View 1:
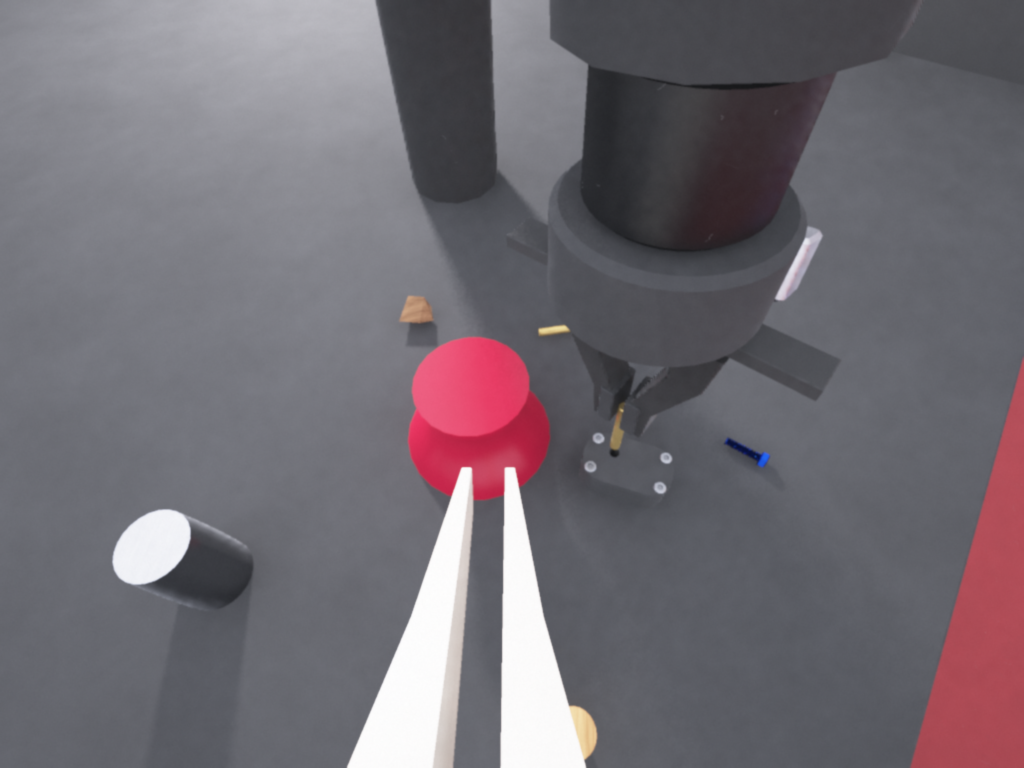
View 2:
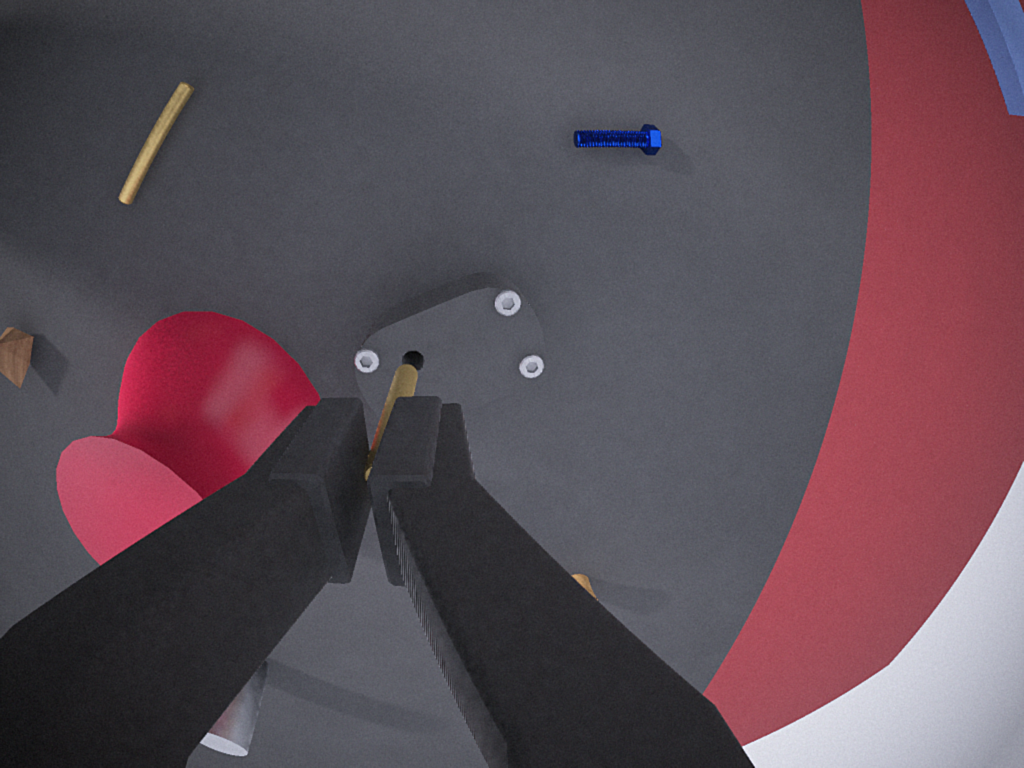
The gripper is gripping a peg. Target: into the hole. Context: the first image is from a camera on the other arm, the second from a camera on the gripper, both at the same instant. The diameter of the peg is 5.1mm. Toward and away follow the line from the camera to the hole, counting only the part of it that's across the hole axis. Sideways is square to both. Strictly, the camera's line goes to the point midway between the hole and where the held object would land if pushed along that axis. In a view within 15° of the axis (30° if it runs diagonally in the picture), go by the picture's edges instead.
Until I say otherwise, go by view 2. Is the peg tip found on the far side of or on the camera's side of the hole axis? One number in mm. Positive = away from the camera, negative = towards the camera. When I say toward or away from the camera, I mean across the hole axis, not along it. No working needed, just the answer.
0.4
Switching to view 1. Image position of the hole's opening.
[614, 452]
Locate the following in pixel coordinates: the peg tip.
[614, 445]
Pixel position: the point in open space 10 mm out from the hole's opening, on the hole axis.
[617, 444]
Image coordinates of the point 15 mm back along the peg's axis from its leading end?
[618, 431]
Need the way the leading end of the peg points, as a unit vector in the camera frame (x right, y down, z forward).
[0.06, 0.56, 0.83]
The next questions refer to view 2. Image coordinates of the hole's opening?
[413, 361]
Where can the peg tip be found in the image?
[406, 374]
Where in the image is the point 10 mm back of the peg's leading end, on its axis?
[401, 393]
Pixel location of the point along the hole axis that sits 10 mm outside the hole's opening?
[410, 377]
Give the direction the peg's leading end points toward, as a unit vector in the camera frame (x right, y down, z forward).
[-0.10, -0.41, 0.91]
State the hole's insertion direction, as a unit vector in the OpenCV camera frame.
[-0.14, -0.41, 0.90]
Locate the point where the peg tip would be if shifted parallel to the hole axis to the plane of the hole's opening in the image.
[409, 361]
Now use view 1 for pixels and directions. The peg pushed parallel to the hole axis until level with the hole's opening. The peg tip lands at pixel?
[612, 451]
